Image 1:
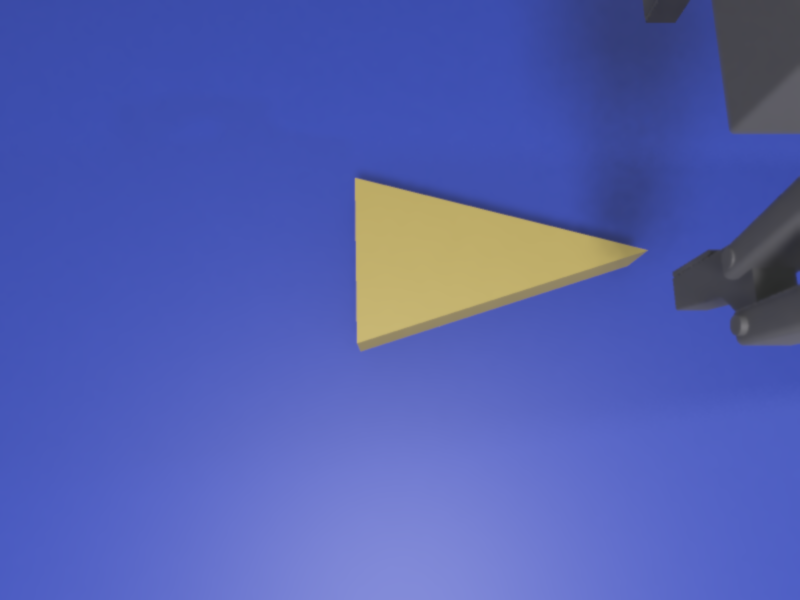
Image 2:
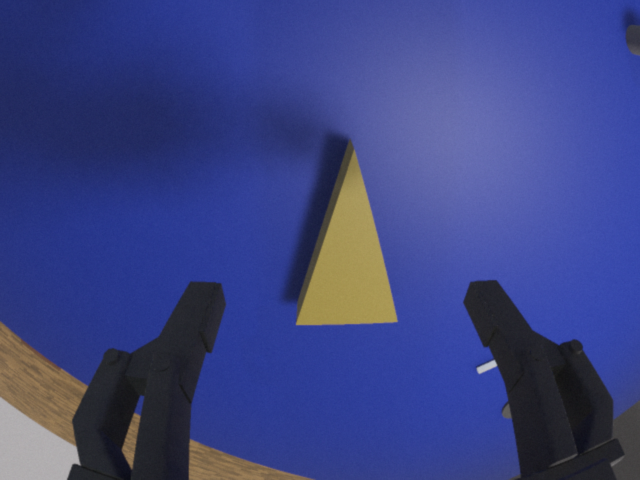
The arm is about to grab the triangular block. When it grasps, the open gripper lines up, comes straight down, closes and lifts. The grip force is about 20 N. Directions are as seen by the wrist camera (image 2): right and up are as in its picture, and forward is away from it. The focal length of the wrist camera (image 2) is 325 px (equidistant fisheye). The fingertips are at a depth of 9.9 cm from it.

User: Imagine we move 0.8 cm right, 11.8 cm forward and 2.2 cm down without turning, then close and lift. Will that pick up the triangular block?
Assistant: Yes

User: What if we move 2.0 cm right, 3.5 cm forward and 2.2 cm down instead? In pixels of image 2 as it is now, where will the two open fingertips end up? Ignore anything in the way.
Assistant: [295, 332] and [468, 326]

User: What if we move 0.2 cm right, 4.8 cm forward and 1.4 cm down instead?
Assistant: [259, 305] and [426, 304]

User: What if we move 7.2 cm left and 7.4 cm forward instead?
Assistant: [147, 268] and [277, 271]
